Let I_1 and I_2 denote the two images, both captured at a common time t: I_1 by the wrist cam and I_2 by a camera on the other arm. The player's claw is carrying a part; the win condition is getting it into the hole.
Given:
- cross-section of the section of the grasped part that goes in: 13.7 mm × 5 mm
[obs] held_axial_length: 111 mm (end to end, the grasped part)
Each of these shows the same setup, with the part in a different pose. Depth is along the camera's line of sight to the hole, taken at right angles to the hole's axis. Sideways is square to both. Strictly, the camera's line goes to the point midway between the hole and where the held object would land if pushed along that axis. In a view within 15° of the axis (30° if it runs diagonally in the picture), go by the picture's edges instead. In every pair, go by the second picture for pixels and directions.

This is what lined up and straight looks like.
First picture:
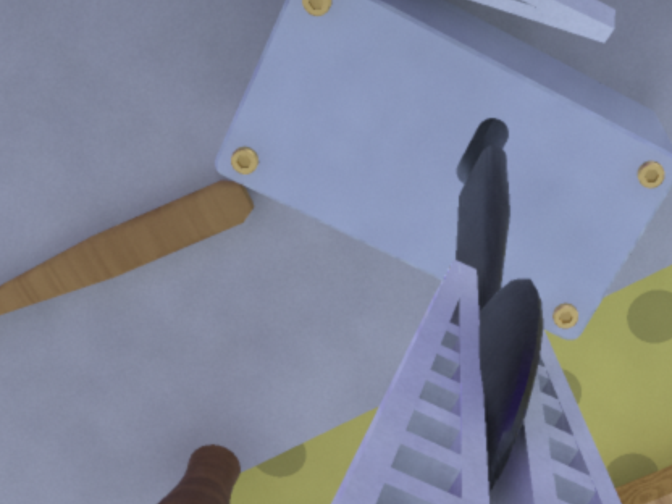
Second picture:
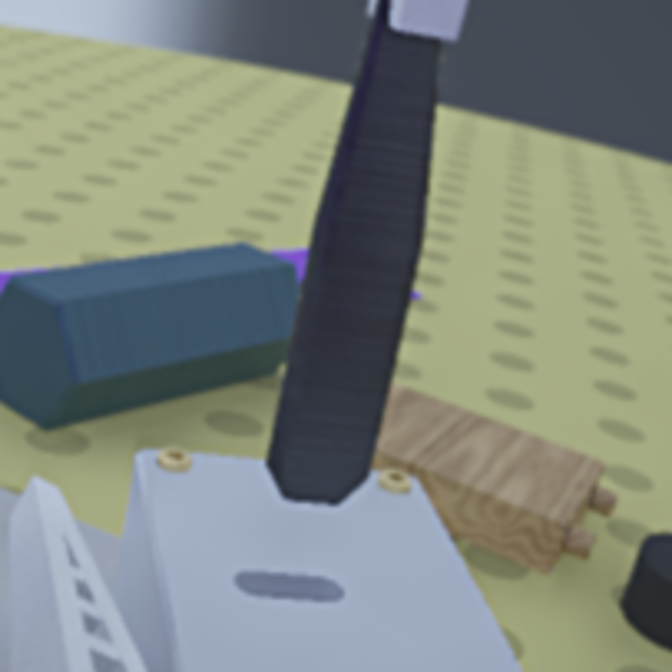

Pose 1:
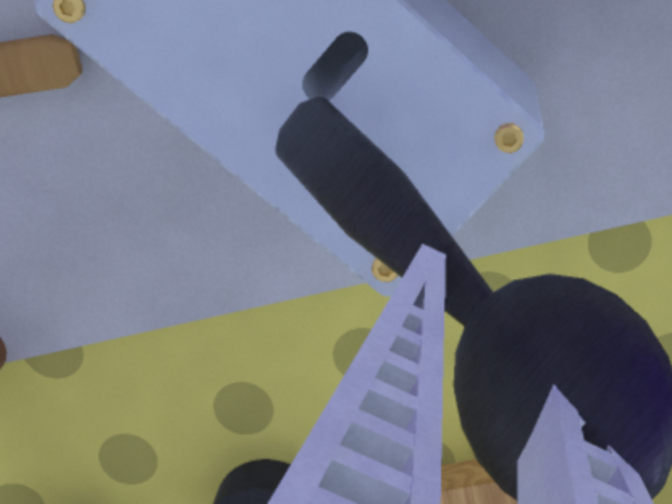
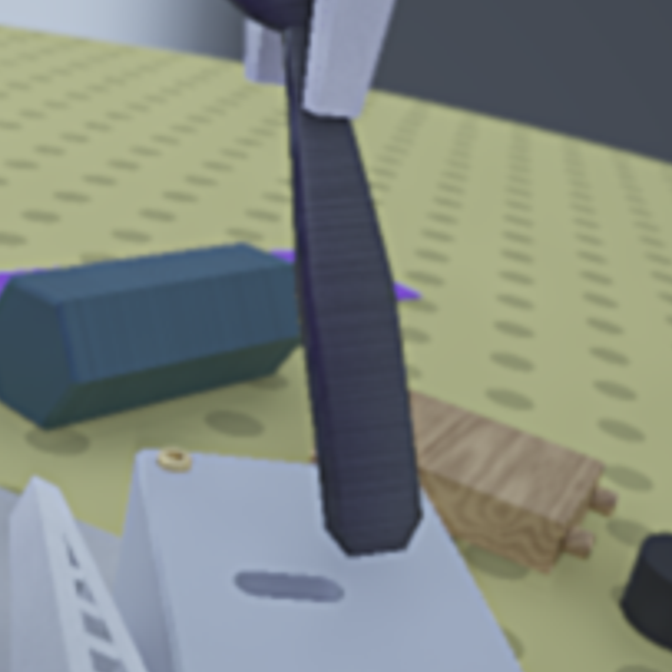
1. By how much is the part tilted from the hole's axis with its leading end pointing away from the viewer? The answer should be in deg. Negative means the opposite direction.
-22.5

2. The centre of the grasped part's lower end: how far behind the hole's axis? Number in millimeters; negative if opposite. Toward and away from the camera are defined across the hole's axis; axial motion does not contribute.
4

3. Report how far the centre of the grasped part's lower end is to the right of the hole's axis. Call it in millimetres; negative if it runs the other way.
10

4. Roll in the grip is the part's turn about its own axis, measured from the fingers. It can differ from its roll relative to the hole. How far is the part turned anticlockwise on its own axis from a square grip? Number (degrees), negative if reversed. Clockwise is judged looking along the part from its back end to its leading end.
-13.8
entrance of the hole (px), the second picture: x=289, y=586
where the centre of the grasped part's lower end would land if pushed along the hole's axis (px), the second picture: x=366, y=590

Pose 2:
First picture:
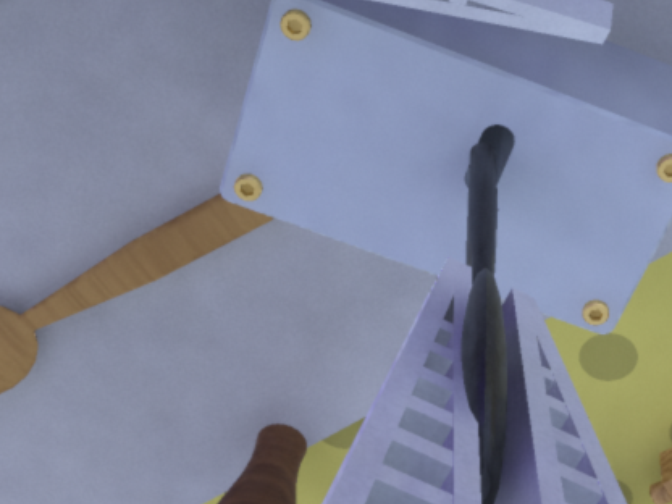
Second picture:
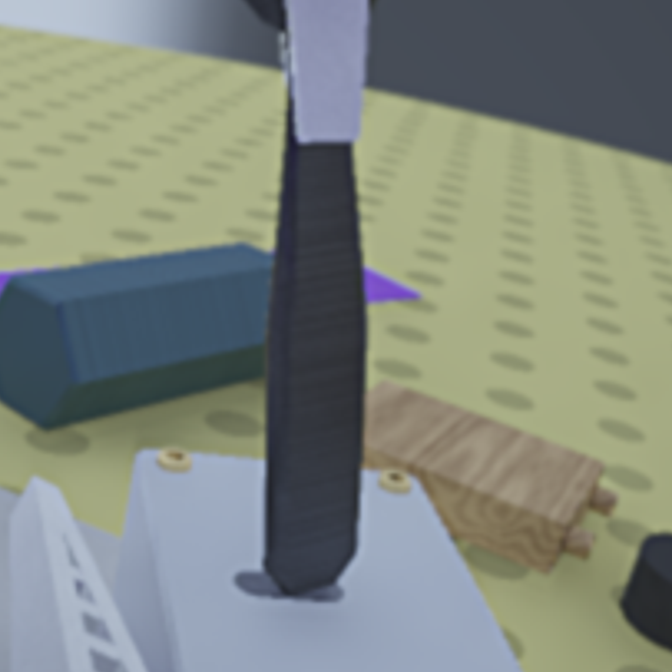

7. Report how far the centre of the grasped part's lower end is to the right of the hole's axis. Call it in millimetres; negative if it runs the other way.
2

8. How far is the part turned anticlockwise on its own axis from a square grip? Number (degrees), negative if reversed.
25.5
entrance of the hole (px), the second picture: x=289, y=586
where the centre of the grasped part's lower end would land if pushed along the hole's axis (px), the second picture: x=307, y=590

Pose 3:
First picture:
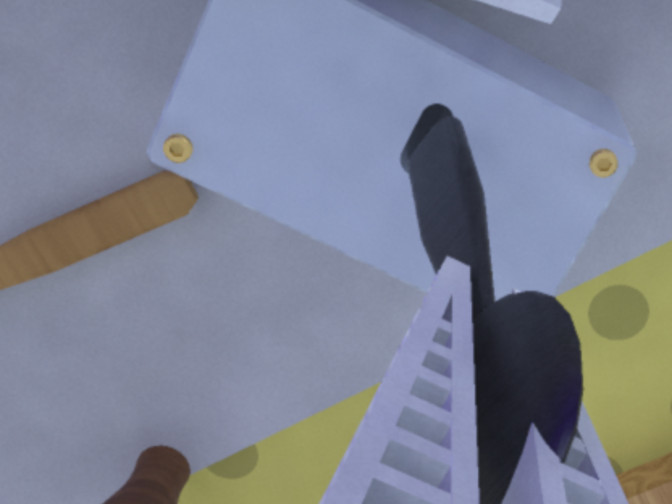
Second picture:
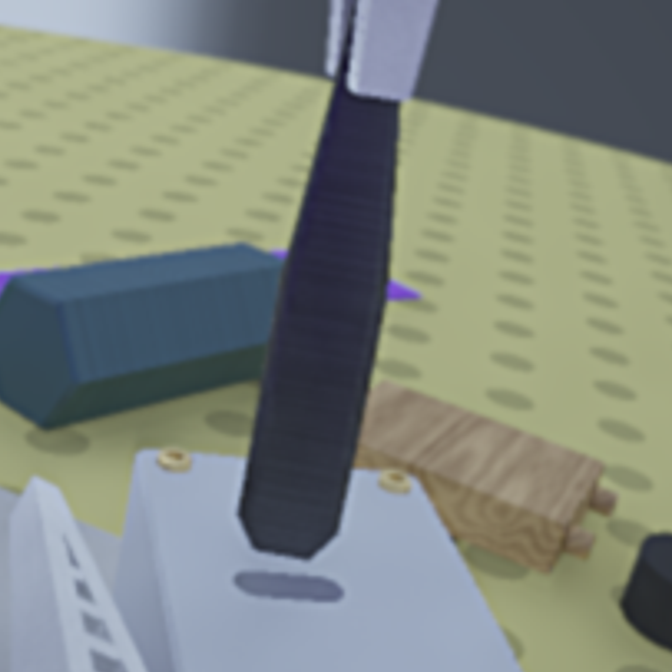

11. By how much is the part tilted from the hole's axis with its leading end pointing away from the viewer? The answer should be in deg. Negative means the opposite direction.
-8.9

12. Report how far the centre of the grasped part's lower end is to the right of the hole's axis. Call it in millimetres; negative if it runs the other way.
-2

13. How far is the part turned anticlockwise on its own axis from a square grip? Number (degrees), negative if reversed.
-12.1
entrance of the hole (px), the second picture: x=289, y=586
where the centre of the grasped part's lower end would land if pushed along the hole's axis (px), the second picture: x=274, y=582

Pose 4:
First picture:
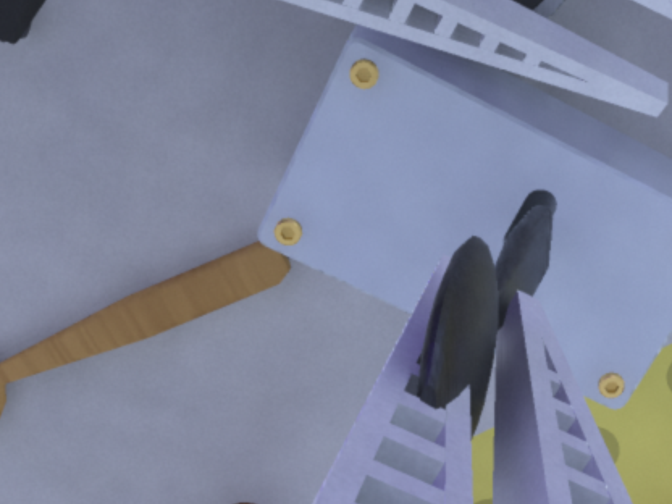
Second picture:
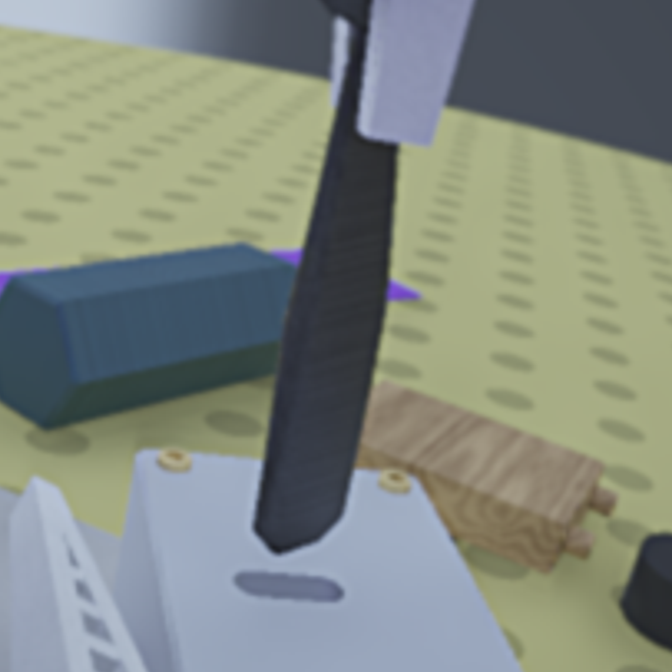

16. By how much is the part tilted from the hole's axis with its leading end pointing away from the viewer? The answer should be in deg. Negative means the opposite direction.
14.2

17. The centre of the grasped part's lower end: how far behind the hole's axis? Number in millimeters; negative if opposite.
2

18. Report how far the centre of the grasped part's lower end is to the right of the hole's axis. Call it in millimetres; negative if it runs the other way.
-1

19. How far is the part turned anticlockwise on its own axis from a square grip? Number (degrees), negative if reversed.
24.0
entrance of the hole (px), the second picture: x=289, y=586
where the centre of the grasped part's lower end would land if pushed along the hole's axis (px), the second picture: x=285, y=578
